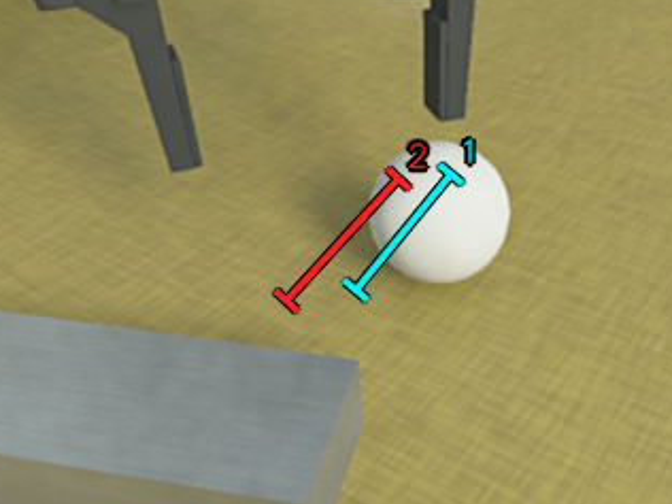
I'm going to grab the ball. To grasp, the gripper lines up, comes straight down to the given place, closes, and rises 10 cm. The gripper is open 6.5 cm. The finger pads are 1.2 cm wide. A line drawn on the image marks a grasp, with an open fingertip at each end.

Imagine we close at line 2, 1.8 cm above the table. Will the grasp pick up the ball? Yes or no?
No
